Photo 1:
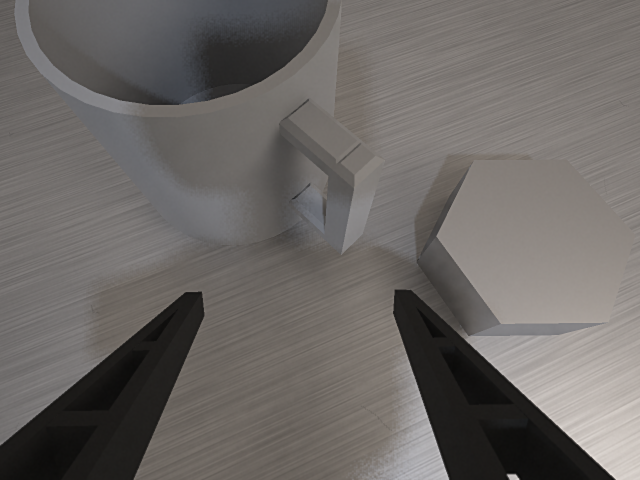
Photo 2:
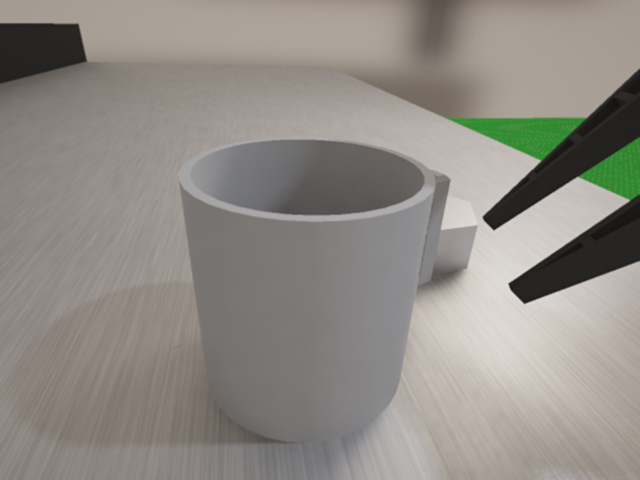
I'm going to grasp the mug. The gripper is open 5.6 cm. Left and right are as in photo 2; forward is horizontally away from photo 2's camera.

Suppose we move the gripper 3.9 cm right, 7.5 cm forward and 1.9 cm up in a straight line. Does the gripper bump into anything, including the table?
No
